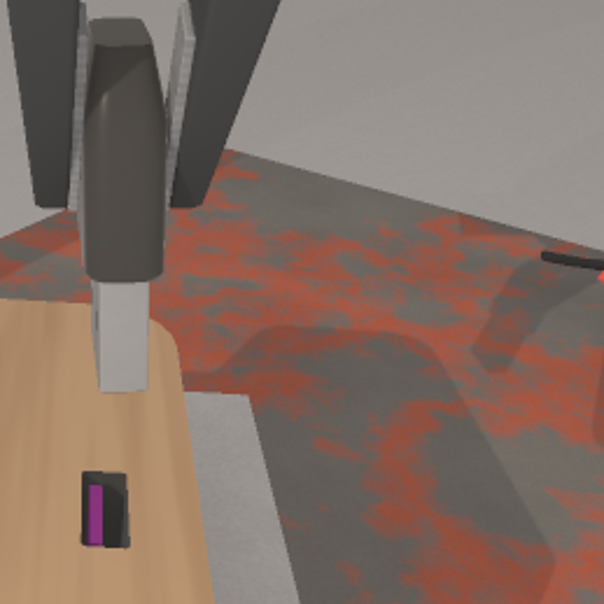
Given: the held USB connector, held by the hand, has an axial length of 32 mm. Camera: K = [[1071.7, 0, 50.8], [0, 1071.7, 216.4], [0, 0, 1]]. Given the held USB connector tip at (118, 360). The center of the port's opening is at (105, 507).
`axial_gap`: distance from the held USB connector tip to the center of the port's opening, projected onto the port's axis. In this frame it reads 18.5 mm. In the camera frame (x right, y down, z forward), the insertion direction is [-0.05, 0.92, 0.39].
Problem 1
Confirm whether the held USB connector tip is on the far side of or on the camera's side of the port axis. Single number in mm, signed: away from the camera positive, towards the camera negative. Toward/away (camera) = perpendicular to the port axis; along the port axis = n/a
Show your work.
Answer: Tip at (118, 360), port at (105, 507)
Gap along the axis ≈ 18.5 mm
Pushed straight in, it lands at (105, 515)
Its miss has a component of 8.2 px towards the camera
Scale that way ≈ 6.11 px/mm
Offset = 8.2 / 6.11 = 1.3 mm
So: -1.3
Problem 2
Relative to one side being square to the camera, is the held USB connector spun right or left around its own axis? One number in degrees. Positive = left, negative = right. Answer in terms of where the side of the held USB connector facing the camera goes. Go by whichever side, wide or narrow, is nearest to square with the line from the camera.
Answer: -5
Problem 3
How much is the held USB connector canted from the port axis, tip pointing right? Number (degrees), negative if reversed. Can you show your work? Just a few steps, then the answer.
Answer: Tip at (118, 360)
30 mm back along its center line: (119, 57)
If it were straight, that would be at (143, 57)
The difference has a component of 23.9 px left
At about 11.63 px/mm, that's 23.9 / 11.63 = 2.1 mm
Its back end leans asin(2.1 / 30) = 4° that way, so its tip points right
So: 4
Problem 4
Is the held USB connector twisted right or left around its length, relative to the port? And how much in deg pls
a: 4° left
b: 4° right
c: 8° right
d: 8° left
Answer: b
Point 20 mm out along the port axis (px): (118, 340)
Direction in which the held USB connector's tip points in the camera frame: [0.02, 0.92, 0.38]
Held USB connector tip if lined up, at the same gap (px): (117, 353)
